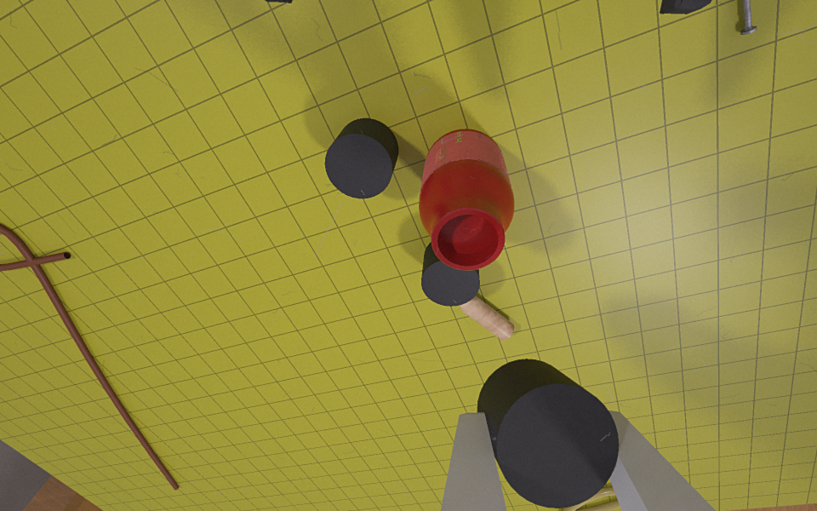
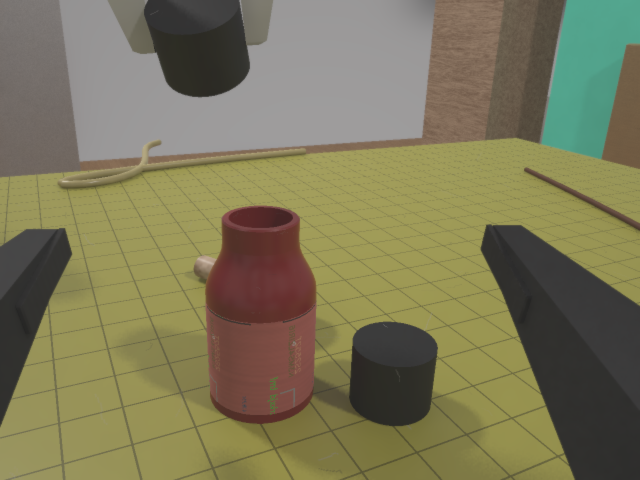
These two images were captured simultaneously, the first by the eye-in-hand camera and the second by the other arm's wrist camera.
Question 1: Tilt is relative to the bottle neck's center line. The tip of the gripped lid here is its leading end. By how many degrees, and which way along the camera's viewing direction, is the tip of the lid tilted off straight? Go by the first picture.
32° away from the camera
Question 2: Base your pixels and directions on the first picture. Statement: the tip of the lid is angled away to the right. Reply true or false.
false
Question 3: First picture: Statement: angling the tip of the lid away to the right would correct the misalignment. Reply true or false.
true
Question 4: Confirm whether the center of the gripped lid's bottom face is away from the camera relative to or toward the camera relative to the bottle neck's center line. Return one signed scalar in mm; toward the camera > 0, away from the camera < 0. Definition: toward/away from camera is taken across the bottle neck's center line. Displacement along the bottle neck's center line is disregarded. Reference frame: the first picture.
-37
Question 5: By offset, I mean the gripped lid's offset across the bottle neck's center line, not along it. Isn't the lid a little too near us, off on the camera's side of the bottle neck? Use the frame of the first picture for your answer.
No
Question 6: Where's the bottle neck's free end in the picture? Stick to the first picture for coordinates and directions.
[467, 241]
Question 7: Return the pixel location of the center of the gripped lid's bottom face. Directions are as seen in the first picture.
[526, 408]
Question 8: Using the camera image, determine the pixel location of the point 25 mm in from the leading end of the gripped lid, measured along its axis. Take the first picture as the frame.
[556, 443]
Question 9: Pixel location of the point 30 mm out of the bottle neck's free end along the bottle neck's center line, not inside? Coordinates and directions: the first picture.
[470, 290]
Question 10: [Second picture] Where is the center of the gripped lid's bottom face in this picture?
[207, 68]
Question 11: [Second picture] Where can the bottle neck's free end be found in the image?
[260, 217]
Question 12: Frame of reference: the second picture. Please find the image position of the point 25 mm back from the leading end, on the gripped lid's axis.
[192, 8]
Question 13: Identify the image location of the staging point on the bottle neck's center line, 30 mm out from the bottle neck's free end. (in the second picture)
[260, 133]
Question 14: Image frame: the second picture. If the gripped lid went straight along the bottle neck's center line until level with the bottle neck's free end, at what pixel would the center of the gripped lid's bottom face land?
[212, 190]
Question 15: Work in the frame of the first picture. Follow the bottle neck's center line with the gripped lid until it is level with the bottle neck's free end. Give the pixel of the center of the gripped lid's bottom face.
[509, 310]
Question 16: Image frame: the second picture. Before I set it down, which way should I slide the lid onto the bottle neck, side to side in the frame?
Right
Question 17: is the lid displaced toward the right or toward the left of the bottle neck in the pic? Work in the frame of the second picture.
toward the left
